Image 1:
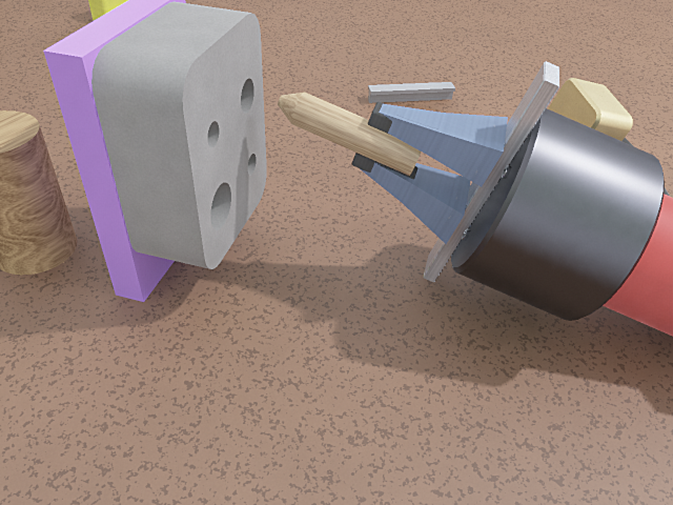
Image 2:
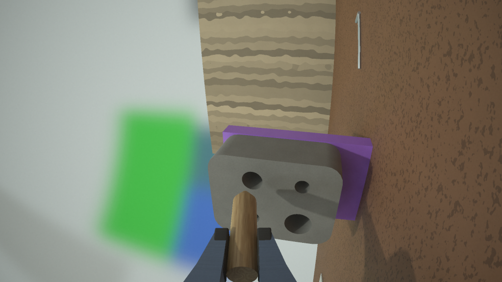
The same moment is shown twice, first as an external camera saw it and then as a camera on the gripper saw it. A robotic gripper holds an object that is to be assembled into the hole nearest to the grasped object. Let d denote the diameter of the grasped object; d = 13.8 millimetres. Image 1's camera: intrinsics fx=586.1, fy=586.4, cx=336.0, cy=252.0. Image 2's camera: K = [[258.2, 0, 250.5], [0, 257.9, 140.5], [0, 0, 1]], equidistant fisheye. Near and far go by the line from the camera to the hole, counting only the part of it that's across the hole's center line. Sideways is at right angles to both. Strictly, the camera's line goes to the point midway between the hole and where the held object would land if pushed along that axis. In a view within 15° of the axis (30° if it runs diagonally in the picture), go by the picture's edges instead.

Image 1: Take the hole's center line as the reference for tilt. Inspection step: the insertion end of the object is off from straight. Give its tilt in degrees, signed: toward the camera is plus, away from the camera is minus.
7°
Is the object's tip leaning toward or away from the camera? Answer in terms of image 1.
It's leaning toward the camera.
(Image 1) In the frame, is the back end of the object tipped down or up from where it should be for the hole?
down
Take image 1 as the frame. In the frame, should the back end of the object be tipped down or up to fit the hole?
up
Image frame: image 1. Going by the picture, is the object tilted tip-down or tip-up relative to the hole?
tip-up
